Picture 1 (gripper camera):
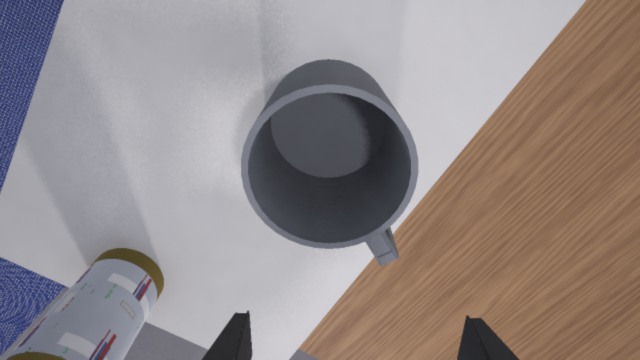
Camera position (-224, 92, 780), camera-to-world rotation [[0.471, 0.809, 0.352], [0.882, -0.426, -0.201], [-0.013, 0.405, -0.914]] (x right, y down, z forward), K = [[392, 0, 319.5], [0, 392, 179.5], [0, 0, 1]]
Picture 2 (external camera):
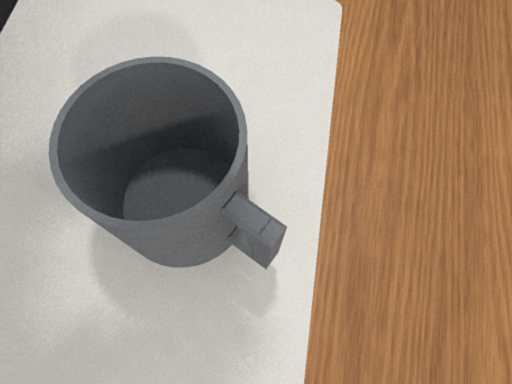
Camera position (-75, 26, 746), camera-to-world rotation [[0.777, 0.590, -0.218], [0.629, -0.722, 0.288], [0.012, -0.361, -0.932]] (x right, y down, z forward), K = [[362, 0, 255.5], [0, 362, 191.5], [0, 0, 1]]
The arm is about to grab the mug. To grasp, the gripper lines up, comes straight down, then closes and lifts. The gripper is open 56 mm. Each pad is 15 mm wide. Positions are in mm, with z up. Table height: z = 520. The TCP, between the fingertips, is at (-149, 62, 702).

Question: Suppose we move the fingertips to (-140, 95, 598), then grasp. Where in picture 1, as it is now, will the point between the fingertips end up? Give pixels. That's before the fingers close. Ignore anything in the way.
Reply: (409, 165)

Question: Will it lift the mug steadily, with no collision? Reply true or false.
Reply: true

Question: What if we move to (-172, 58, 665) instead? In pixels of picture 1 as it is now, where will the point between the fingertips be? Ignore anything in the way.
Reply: (309, 210)

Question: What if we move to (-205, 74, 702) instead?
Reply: (293, 139)

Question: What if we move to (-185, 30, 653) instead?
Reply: (223, 197)

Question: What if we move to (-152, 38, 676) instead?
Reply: (282, 295)

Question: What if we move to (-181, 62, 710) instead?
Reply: (296, 270)

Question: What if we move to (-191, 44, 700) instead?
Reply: (214, 239)
